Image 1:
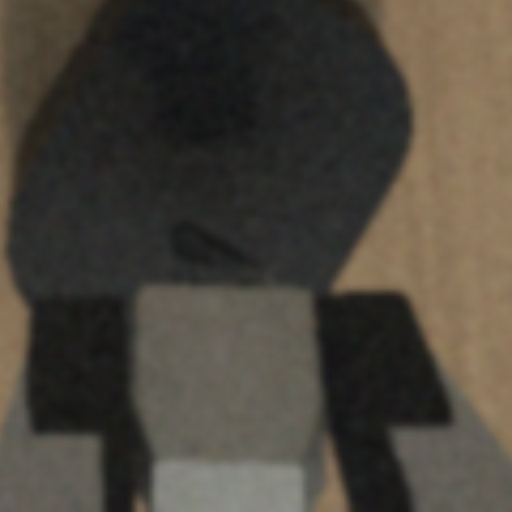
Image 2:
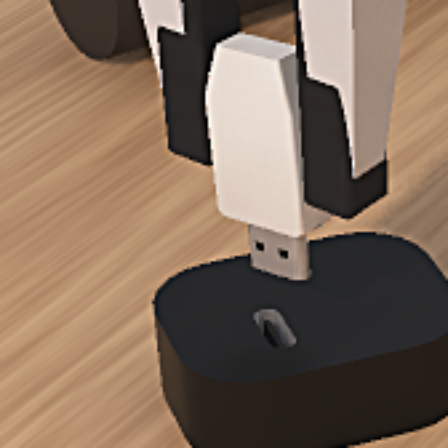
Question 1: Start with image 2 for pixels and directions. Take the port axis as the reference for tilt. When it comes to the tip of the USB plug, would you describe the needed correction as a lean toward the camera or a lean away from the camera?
Away
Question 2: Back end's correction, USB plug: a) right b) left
a
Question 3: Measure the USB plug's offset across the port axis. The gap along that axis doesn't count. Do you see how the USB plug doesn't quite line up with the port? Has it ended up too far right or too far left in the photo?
It's ended up too far right.
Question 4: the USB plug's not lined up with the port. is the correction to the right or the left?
to the left
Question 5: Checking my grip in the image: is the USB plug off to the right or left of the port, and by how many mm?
Right, 1 mm
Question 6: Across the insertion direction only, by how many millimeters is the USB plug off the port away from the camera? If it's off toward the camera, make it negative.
+1 mm
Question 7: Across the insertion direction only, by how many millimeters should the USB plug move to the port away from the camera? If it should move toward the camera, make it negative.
-1 mm
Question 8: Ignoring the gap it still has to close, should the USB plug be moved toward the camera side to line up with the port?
Yes
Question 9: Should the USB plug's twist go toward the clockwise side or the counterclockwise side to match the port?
clockwise
